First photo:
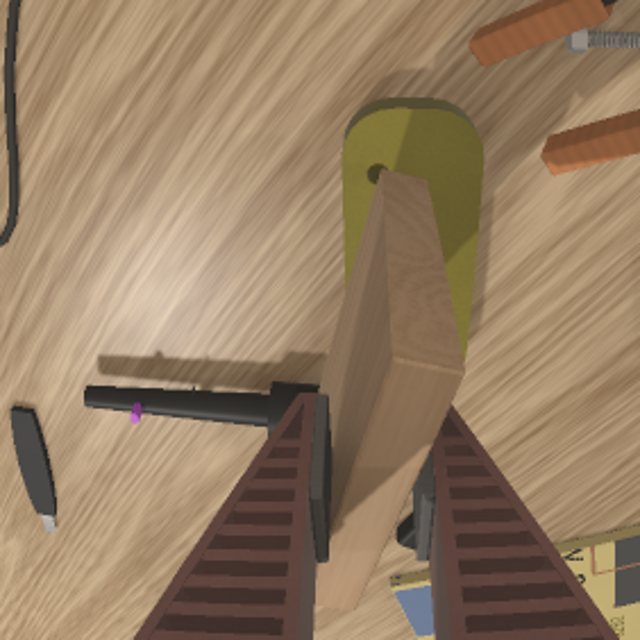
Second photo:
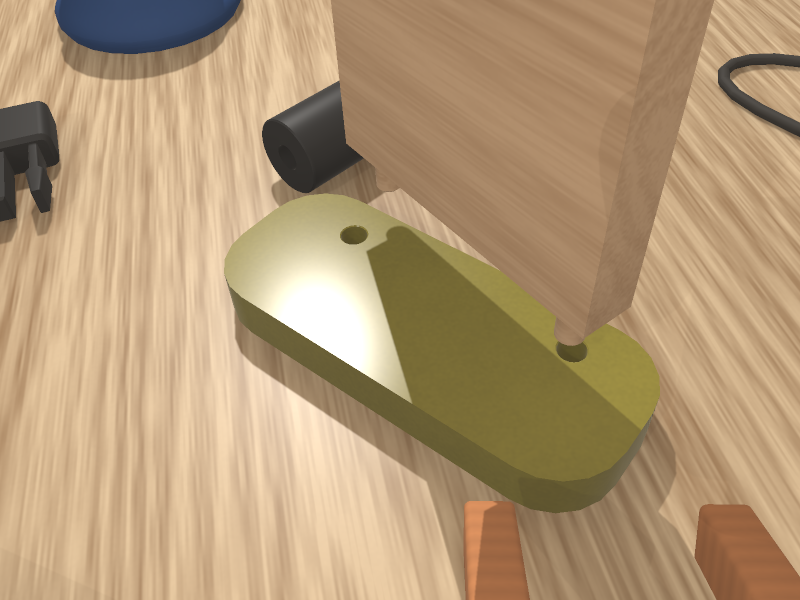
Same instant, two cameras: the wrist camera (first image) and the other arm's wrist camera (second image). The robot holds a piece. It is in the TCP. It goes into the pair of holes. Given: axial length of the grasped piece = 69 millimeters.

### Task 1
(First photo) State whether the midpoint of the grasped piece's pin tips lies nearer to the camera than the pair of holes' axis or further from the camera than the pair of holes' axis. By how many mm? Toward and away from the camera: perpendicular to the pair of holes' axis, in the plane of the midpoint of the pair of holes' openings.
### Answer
1.2 mm nearer
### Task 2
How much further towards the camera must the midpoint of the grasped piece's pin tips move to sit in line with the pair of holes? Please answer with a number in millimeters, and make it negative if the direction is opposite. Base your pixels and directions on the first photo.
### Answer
-1.2
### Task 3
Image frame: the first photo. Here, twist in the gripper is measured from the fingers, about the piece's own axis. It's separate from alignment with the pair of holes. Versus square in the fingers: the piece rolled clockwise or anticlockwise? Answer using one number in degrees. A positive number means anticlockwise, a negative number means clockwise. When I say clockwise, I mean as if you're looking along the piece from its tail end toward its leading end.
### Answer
-15
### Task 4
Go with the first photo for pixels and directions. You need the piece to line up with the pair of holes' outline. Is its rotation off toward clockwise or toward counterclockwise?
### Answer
It's off toward clockwise.
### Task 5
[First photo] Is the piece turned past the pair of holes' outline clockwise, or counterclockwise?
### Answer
clockwise
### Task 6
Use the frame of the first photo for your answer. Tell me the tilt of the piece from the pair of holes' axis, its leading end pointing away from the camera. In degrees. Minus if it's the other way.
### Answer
0
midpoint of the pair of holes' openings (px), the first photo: x=378, y=262
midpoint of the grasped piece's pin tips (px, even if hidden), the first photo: x=367, y=272
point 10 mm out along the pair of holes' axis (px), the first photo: x=378, y=284
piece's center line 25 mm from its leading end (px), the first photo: x=368, y=337
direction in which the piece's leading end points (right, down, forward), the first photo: [-0.02, -0.65, 0.76]
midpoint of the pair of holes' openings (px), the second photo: x=454, y=287
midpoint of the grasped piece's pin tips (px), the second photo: x=470, y=253
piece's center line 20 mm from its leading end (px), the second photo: x=474, y=154
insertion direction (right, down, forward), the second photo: [0.04, 0.68, 0.74]
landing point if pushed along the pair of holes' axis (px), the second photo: x=469, y=282
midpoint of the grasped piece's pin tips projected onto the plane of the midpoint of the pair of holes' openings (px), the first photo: x=367, y=258
